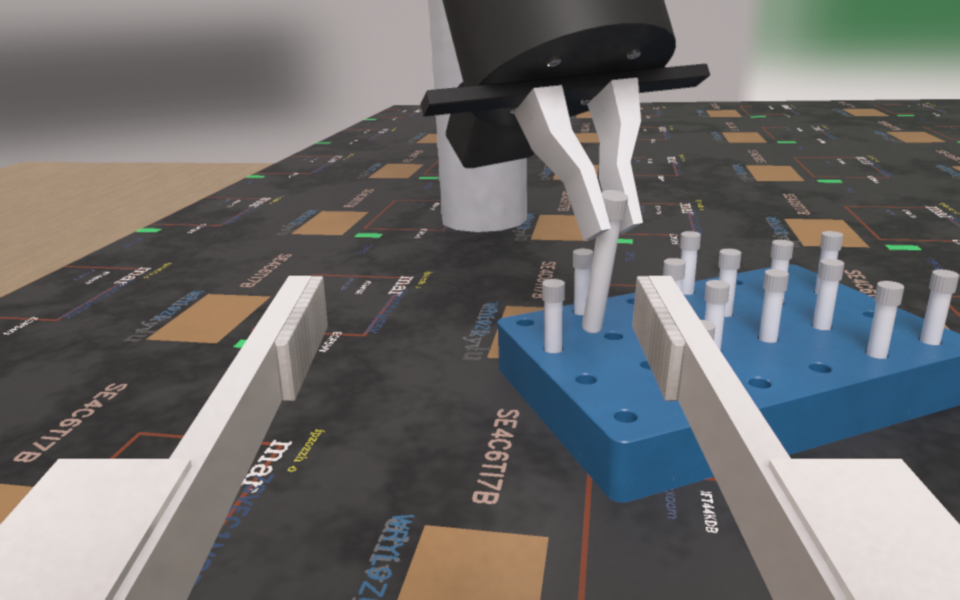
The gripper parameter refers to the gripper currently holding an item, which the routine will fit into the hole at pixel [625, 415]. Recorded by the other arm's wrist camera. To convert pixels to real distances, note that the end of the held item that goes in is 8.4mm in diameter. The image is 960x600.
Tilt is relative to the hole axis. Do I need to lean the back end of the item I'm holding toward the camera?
No.

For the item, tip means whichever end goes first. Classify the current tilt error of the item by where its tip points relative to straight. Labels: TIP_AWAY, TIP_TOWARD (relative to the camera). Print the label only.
TIP_AWAY

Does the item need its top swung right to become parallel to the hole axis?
No

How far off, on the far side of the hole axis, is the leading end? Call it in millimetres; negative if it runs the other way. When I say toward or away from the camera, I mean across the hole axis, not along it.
+23.4

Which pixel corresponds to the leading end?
x=591, y=328

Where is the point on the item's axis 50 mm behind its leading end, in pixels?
x=610, y=221

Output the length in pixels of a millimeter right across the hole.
2.5

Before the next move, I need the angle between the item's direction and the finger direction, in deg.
42 degrees

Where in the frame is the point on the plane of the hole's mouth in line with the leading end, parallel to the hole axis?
x=590, y=384

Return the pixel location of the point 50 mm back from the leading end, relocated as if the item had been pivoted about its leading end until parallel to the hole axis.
x=594, y=213

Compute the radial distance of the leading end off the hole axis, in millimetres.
27.9 mm
